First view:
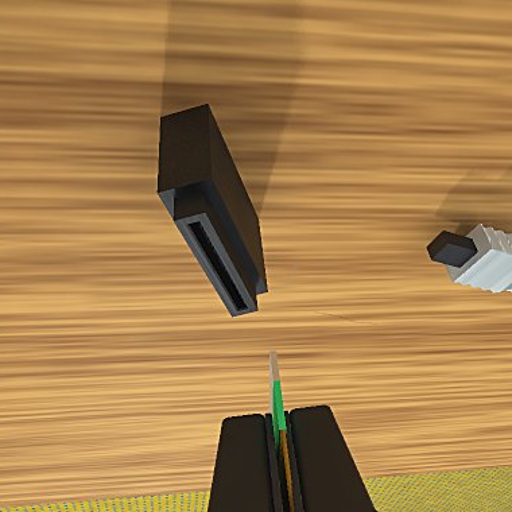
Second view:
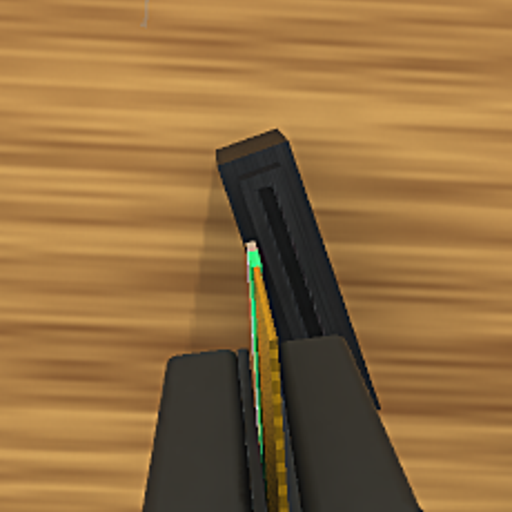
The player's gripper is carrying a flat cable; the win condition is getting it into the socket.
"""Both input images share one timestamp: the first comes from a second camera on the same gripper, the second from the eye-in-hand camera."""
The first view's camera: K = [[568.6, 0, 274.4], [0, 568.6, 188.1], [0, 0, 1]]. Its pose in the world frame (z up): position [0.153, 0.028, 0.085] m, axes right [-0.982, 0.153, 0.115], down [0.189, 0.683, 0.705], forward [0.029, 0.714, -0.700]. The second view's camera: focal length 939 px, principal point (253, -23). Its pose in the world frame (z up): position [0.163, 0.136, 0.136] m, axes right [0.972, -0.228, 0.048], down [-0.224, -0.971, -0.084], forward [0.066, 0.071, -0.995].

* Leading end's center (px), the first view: (272, 395)
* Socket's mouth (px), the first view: (220, 270)
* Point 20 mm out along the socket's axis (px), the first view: (226, 378)
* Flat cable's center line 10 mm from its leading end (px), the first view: (280, 468)
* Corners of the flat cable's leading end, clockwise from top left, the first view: (269, 352), (276, 351), (273, 430), (268, 430)
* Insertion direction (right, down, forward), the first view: [-0.11, -0.71, 0.70]
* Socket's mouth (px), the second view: (302, 297)
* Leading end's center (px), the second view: (259, 386)
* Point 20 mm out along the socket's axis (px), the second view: (323, 351)
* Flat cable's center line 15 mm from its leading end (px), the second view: (270, 457)
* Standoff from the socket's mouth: 23.9 mm
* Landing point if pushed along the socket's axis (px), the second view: (248, 313)
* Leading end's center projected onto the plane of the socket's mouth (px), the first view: (256, 262)

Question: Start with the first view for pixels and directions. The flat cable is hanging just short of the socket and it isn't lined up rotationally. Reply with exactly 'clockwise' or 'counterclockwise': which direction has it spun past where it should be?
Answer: clockwise

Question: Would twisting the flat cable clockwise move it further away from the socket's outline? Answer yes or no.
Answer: Yes

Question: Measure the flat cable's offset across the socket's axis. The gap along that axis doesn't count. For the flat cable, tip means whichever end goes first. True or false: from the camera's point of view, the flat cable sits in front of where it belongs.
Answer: True

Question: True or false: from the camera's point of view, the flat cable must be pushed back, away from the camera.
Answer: True

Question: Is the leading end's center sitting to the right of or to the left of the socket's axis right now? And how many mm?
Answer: Right, 6.4 mm
